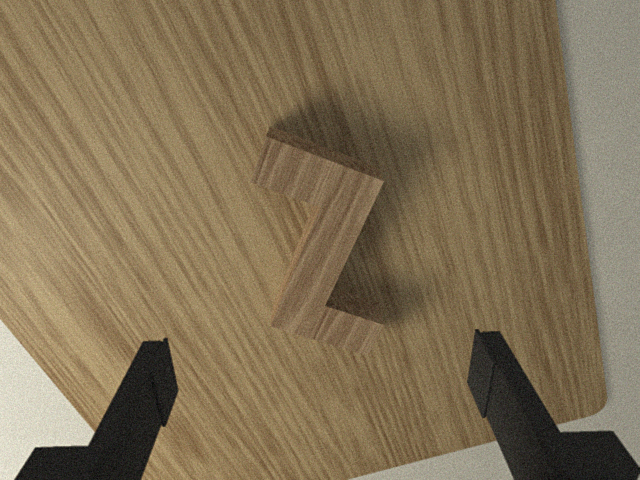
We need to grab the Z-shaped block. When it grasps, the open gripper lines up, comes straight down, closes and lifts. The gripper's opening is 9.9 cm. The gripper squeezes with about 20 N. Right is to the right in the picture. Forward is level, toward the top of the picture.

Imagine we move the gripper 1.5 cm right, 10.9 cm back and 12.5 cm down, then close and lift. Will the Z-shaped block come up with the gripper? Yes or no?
No

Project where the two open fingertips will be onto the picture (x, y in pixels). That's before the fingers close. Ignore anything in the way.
(268, 363) and (412, 359)

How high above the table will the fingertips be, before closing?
1.1 cm

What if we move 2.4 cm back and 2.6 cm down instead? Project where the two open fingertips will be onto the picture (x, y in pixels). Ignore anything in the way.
(199, 365) and (442, 358)

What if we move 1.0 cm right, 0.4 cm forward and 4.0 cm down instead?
(224, 289) and (466, 282)
